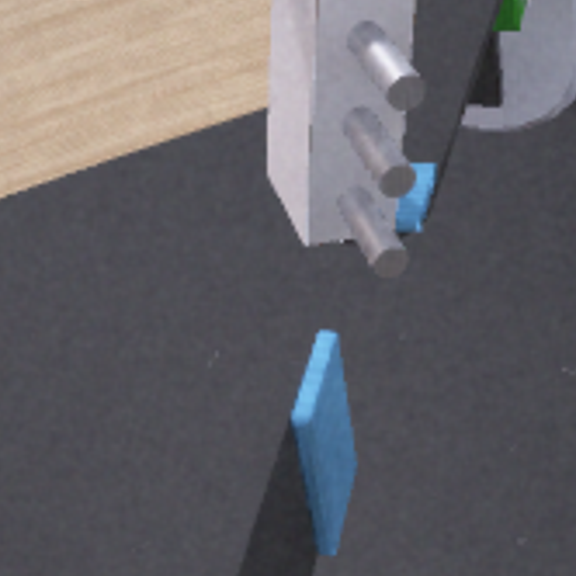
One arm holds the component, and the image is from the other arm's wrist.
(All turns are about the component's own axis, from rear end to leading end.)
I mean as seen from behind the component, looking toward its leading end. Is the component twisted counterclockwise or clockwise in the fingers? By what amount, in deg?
counterclockwise, 12.1°
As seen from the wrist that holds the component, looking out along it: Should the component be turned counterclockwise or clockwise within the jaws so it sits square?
clockwise
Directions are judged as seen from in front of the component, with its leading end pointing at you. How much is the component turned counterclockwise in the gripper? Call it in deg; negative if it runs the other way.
-12.1
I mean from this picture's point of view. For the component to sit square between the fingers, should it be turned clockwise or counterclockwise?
counterclockwise
